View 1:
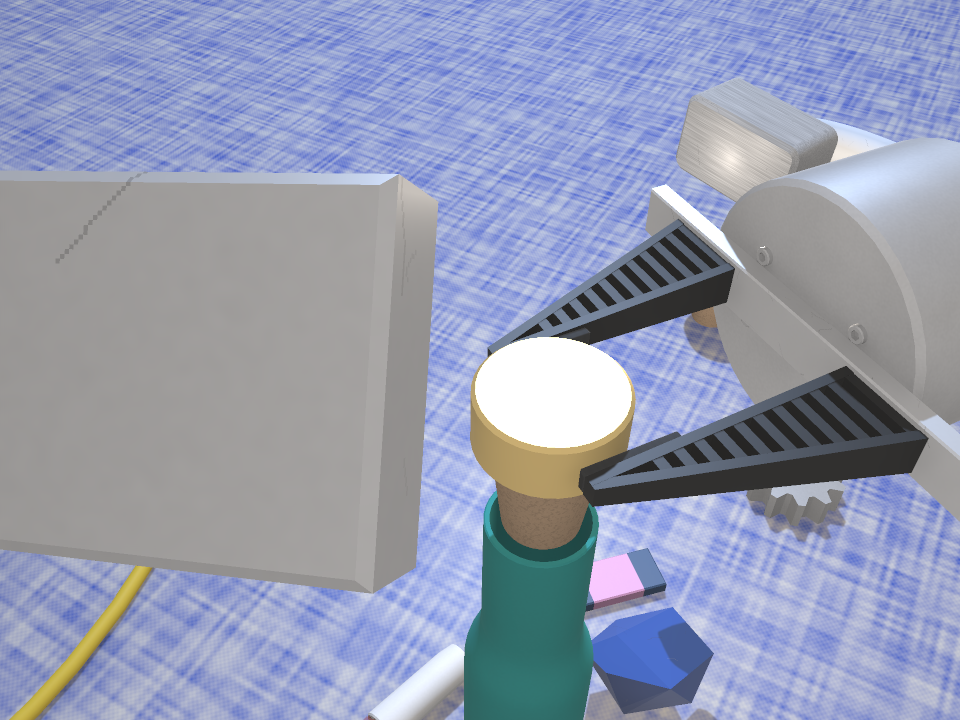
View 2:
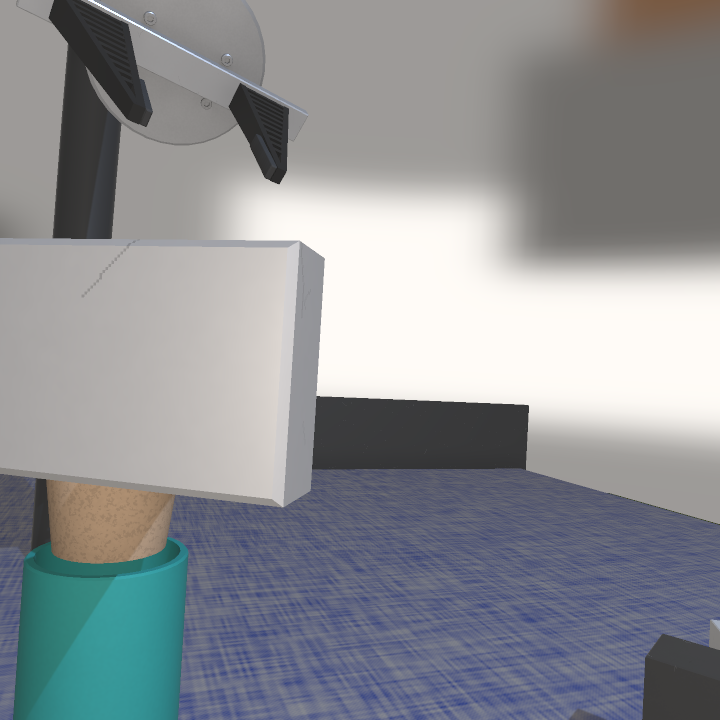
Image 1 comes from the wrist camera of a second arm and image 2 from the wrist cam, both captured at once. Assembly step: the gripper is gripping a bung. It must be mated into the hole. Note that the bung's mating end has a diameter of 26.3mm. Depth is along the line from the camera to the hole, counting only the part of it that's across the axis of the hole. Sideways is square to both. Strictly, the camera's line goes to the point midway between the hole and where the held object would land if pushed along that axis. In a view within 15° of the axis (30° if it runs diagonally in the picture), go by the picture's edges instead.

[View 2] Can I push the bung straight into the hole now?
Yes. It's lined up and straight, so slide it straight in.
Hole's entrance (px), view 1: [541, 518]
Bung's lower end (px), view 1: [541, 515]
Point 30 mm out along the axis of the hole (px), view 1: [548, 440]
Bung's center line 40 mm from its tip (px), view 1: [551, 407]
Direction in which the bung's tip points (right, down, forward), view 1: [-0.01, 0.73, 0.68]
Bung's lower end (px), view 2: [110, 546]
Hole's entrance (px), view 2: [110, 551]
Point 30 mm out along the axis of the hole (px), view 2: [120, 398]
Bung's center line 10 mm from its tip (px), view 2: [113, 494]
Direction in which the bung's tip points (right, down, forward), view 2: [-0.06, 1.00, -0.02]
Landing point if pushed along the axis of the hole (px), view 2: [110, 551]
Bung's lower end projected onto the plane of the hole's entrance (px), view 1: [541, 518]
